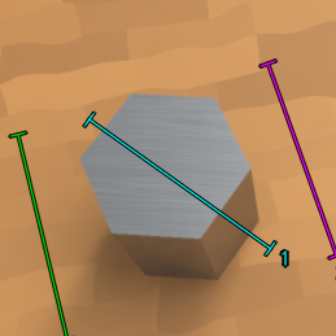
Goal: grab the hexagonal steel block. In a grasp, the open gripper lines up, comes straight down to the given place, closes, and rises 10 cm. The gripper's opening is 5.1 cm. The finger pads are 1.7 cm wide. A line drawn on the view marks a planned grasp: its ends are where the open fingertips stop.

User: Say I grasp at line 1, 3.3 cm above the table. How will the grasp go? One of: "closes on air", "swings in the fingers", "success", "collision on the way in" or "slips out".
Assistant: success
